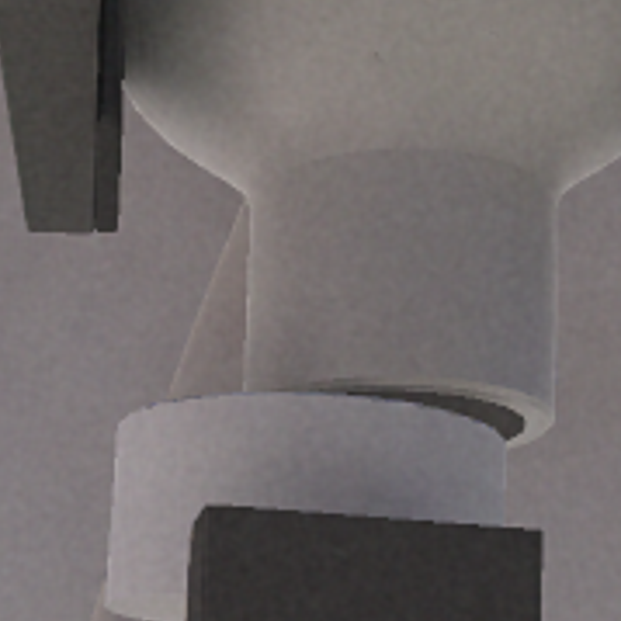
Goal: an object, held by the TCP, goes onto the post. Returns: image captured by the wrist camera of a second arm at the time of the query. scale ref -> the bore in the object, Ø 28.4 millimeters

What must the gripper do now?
Shift the object 7 mm to the right and 1 mm further from the camera. Then guide it straight on.
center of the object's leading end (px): (309, 439)
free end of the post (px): (396, 425)
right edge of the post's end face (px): (547, 428)
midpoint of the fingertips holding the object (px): (308, 568)
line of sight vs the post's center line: 76°
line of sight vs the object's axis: 77°
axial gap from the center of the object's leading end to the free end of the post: 2 mm
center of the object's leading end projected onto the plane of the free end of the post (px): (310, 421)
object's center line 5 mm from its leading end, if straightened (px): (307, 496)
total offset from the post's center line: 7 mm
